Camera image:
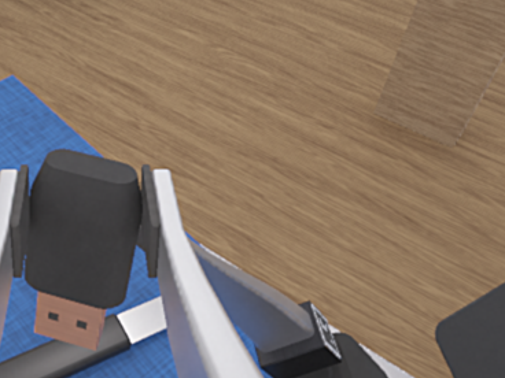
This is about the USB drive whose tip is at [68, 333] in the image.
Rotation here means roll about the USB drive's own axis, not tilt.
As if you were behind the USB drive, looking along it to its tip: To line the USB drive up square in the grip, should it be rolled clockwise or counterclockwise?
Counterclockwise
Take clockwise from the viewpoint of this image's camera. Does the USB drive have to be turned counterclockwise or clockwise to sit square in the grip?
Counterclockwise
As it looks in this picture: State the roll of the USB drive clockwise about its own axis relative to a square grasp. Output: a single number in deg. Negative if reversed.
16
